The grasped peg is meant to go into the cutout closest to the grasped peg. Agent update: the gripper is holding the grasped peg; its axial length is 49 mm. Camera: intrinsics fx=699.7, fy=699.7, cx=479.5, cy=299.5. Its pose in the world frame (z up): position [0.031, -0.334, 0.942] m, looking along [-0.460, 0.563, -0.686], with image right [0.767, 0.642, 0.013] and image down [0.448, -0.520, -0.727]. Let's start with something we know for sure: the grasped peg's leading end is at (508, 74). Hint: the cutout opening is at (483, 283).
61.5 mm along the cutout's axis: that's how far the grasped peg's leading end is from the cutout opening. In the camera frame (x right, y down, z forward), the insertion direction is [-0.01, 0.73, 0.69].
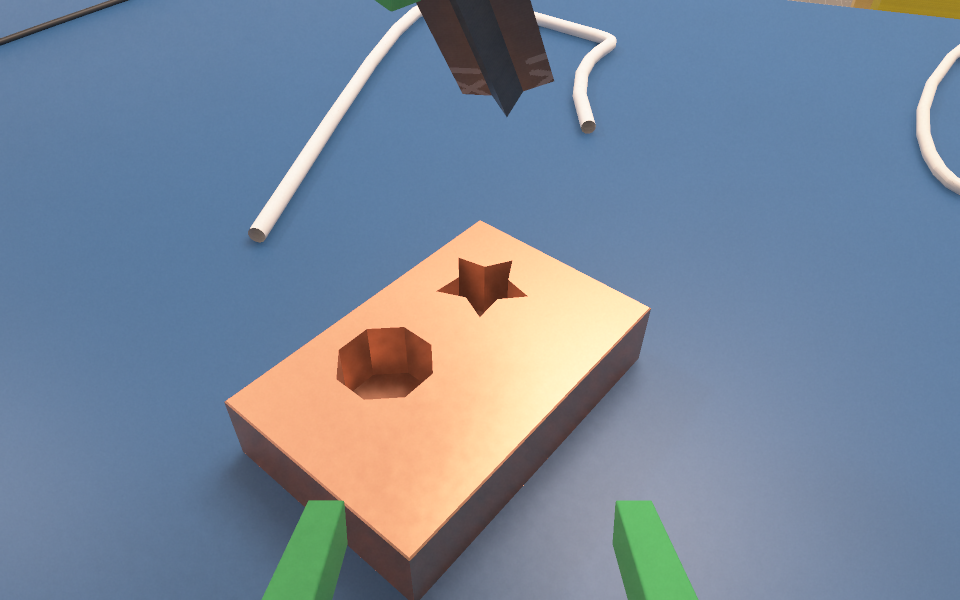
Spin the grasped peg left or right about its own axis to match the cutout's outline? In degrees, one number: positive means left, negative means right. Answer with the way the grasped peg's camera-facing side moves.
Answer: -2
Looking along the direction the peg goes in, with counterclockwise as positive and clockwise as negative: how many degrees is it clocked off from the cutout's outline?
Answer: -2°
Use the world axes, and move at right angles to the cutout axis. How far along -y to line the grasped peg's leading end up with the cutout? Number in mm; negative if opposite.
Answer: 1.3
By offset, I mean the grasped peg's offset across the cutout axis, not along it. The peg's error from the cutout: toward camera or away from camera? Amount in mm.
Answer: Toward camera, 1.7 mm.
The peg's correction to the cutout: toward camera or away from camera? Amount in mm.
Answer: Away from camera, 1.7 mm.
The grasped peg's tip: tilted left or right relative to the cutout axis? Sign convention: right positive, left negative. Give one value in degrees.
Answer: 16
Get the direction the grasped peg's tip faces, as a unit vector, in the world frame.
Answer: [-0.07, 0.53, -0.85]
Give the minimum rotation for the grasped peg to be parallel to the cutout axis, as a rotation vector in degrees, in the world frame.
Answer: [-32, -4, 0]
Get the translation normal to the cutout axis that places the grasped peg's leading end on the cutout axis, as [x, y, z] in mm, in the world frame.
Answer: [-4.5, -1.3, 0.0]
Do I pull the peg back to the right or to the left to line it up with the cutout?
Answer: left
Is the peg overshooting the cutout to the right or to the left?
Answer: right
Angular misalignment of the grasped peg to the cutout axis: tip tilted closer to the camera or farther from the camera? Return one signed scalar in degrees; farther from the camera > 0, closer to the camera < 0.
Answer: 29
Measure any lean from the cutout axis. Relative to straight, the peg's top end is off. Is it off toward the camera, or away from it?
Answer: toward
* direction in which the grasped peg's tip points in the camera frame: [0.27, 0.31, 0.91]
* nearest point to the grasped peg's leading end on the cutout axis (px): (487, 70)
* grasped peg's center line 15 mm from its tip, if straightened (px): (511, 2)
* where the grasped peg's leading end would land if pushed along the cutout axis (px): (498, 288)
